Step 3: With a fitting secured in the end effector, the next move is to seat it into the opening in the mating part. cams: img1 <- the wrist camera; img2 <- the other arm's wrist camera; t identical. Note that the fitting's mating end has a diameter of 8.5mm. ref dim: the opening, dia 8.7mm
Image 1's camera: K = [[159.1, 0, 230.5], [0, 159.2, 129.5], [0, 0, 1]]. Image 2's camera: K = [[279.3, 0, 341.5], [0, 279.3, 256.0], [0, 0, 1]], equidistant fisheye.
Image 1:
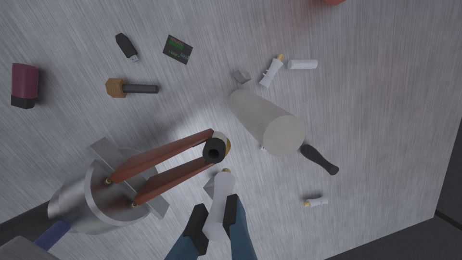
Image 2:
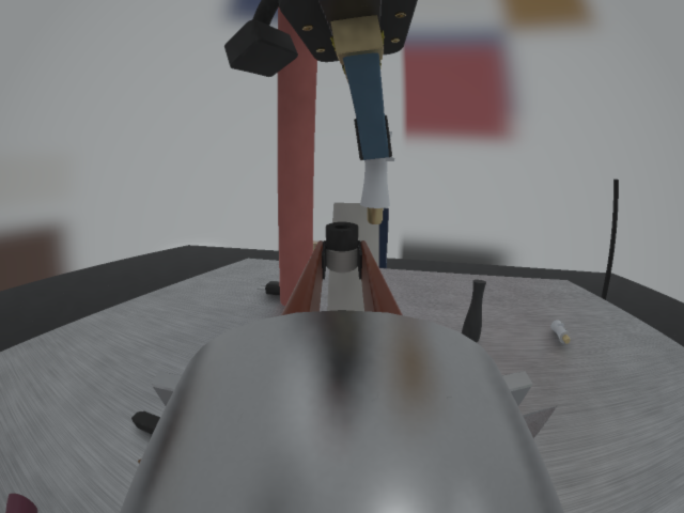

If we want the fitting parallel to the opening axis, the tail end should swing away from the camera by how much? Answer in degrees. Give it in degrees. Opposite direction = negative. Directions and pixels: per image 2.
+2

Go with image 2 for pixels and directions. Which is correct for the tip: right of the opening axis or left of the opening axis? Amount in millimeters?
right, 17.6 mm

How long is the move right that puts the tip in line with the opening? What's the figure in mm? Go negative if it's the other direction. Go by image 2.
-17.6

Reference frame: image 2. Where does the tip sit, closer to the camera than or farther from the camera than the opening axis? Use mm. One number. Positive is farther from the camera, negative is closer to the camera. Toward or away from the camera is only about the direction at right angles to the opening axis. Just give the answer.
+2.4

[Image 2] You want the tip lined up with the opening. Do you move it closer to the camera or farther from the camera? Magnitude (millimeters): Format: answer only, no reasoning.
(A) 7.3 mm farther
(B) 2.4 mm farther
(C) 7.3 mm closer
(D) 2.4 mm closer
D
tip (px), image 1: (226, 171)
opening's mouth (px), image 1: (213, 154)
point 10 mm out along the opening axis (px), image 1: (211, 161)
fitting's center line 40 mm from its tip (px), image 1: (219, 216)
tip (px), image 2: (374, 222)
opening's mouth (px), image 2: (341, 226)
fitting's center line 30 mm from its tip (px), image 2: (376, 167)
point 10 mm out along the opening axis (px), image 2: (341, 208)
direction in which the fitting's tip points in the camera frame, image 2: [0.01, 0.91, 0.41]
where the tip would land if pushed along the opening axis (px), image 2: (374, 225)
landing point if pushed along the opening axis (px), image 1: (226, 169)

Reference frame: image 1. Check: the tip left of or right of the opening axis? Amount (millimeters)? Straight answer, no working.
right, 12.1 mm
